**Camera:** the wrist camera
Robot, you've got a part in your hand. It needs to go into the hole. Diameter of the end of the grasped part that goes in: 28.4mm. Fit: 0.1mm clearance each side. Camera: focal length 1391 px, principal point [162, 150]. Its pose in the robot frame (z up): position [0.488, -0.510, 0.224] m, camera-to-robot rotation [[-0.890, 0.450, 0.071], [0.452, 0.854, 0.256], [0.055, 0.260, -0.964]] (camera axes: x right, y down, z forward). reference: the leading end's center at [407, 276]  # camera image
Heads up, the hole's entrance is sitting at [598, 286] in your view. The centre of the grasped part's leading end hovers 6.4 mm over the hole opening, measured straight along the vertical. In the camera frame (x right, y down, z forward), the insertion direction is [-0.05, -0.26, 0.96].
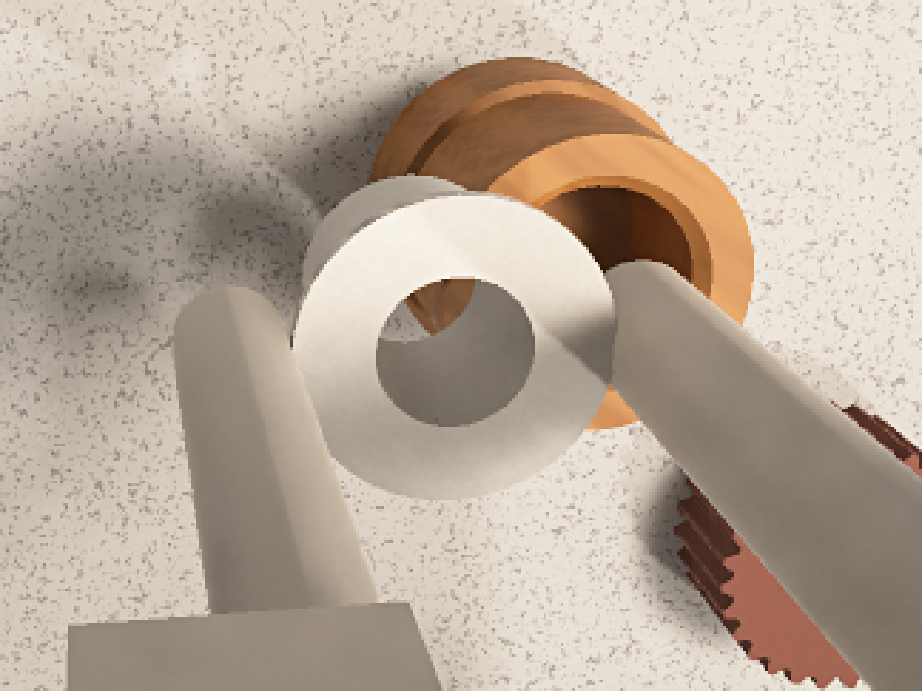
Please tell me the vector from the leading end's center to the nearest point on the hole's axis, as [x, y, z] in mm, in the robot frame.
[-23.7, 17.0, 0.0]
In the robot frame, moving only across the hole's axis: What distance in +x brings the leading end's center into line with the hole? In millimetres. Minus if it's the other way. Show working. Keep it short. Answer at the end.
Move right ≈ 28.8 mm, along [-0.89, 0.45, 0.00]
Move down in the image ≈ 4.4 mm, along [0.45, 0.89, 0.00]
x: 28.8 × -0.89 + 4.4 × 0.45 = -23.7 mm
Final answer: -23.7
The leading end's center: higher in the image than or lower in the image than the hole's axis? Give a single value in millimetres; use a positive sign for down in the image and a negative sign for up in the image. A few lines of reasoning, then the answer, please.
Leading end at [407, 276], hole at [598, 286]
Gap along the axis ≈ 6.4 mm
Pushed straight in, it lands at [396, 260]
Its miss has a component of 30.1 px up in the image
Scale that way ≈ 6.77 px/mm
Offset = 30.1 / 6.77 = 4.4 mm
Final answer: -4.4
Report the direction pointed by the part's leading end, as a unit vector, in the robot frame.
[0.00, 0.00, -1.00]
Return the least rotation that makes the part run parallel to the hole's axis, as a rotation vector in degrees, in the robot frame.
[0, 0, 0]
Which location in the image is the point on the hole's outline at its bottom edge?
[590, 380]
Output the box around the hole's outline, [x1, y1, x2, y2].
[498, 189, 698, 380]
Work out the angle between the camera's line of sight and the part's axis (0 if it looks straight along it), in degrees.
24°
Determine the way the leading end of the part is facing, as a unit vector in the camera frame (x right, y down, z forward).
[-0.05, -0.26, 0.96]
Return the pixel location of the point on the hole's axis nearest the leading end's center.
[615, 303]
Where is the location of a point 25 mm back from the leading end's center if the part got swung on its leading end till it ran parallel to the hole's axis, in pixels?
[455, 351]
